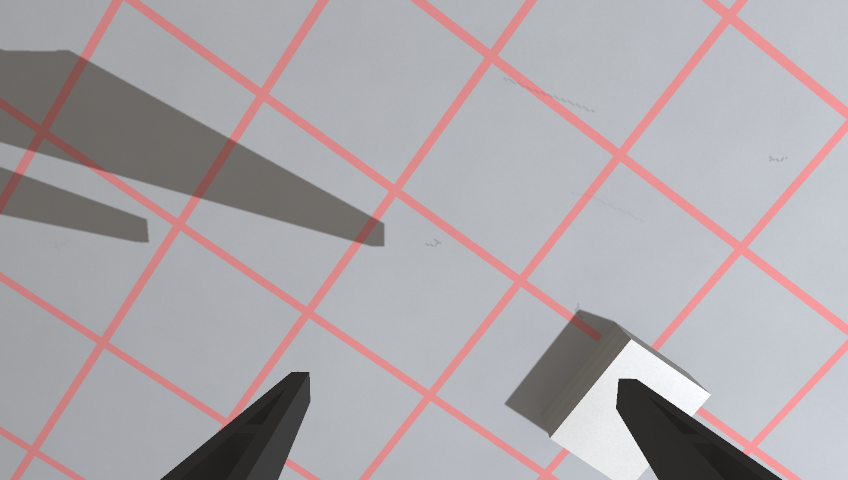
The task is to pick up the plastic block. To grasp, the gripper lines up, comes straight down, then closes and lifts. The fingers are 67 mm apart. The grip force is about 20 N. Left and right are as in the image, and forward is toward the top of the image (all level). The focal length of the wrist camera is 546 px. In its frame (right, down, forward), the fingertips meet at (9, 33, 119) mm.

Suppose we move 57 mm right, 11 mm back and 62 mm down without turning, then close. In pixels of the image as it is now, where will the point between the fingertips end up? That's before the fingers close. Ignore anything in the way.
(624, 334)

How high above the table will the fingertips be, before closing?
9 mm

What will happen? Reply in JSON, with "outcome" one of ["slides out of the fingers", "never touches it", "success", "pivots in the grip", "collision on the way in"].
{"outcome": "slides out of the fingers"}

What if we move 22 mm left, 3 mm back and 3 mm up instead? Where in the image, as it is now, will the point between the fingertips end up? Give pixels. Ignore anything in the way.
(363, 408)

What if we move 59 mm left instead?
(194, 388)

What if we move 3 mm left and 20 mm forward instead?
(452, 302)

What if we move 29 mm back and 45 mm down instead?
(453, 410)

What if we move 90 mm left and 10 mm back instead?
(59, 429)
